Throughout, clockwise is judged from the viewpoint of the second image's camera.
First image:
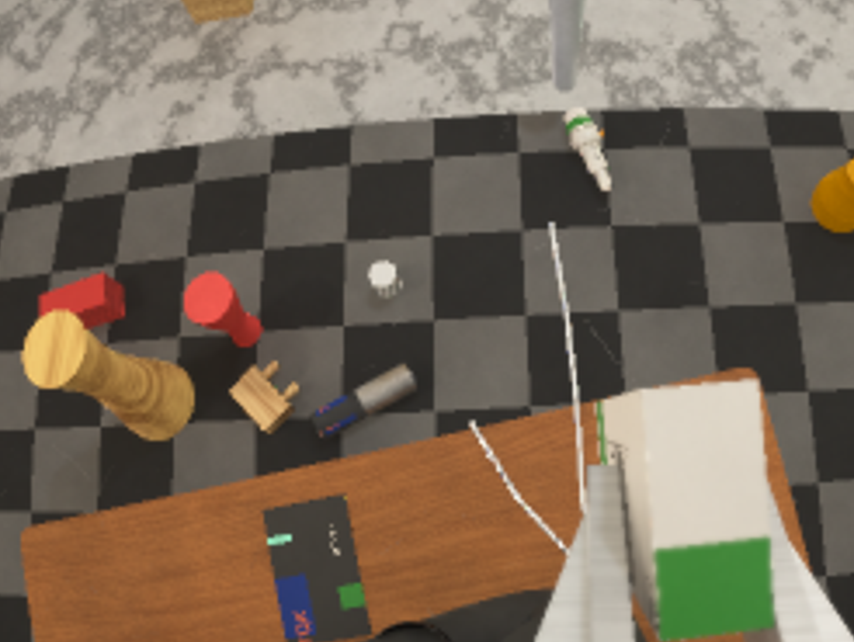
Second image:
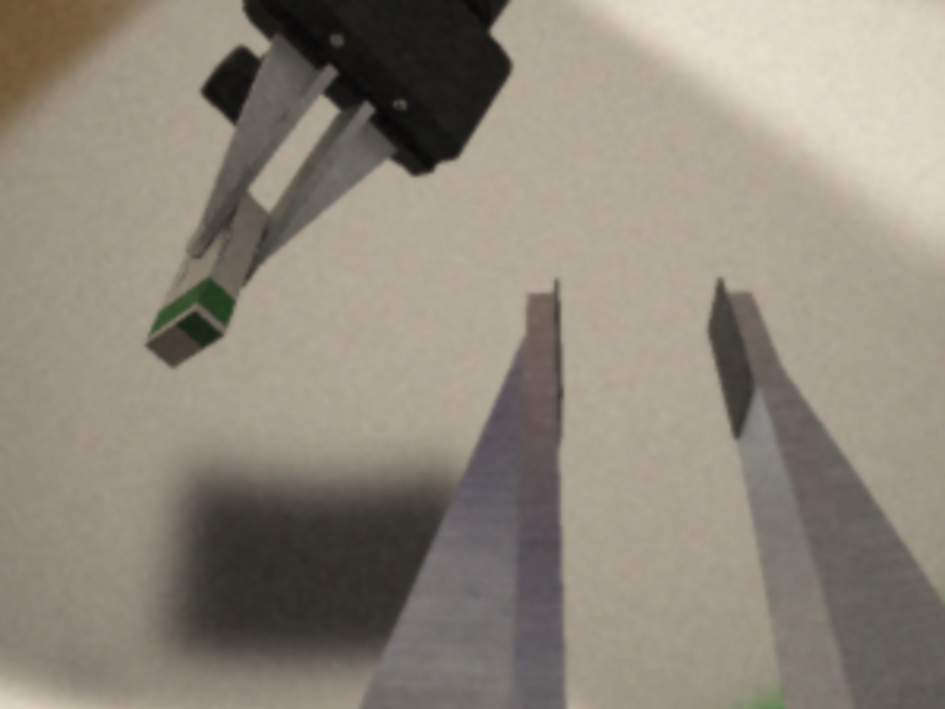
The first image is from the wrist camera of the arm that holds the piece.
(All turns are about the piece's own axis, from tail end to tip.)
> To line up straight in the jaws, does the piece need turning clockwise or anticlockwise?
anticlockwise
